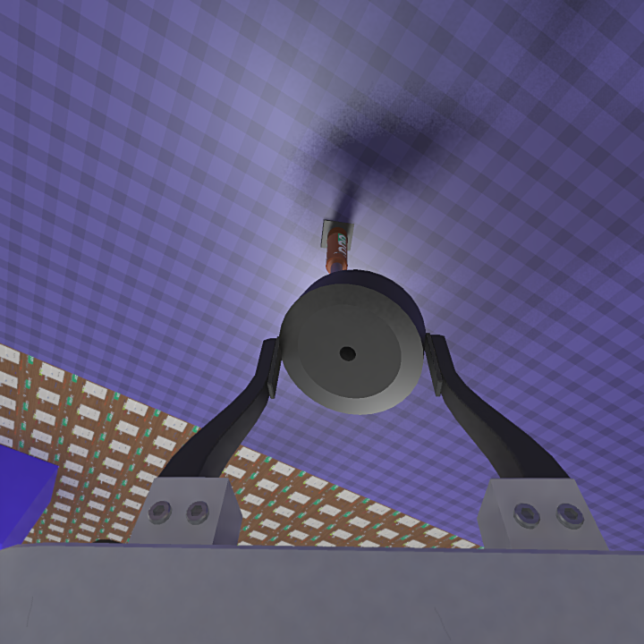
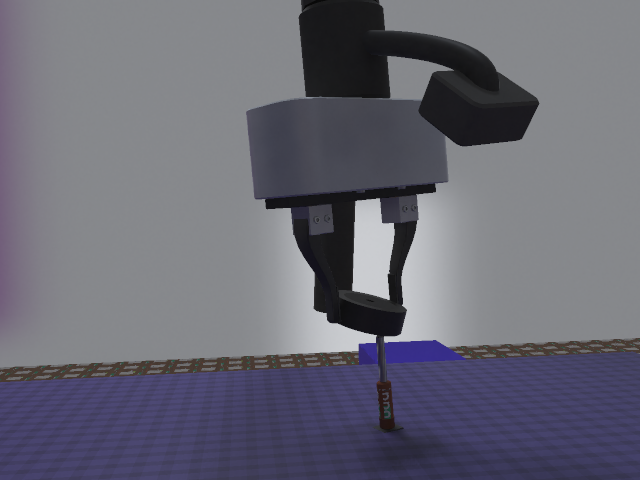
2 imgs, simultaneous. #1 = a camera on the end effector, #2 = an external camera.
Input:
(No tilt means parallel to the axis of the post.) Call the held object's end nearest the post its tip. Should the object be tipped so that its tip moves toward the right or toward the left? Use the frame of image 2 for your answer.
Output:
Its tip should move toward the right.
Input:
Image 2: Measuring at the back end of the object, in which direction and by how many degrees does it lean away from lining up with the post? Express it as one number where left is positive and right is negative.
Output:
-18.5°
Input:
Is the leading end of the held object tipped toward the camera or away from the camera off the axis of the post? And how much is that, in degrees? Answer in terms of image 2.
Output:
1.1° away
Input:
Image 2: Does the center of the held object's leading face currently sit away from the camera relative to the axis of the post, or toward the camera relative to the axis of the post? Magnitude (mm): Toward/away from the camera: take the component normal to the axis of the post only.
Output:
1 mm toward
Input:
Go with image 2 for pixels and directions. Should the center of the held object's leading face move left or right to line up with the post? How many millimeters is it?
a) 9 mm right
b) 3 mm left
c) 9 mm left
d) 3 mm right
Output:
a
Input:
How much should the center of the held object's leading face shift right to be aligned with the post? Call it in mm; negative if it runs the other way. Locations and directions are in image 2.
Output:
9
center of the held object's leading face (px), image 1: [357, 332]
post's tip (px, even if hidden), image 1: [335, 308]
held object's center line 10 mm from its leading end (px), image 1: [351, 345]
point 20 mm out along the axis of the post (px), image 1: [334, 344]
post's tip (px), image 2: [379, 335]
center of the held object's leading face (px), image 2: [364, 324]
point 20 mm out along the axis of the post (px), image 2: [377, 304]
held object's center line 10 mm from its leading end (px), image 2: [368, 309]
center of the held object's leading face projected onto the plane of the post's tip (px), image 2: [365, 337]
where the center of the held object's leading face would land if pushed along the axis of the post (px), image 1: [356, 318]
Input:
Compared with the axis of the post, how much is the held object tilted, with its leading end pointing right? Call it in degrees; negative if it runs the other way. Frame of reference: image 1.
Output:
13.0
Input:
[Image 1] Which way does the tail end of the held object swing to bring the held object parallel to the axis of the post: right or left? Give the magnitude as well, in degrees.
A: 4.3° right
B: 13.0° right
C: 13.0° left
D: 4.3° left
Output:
B
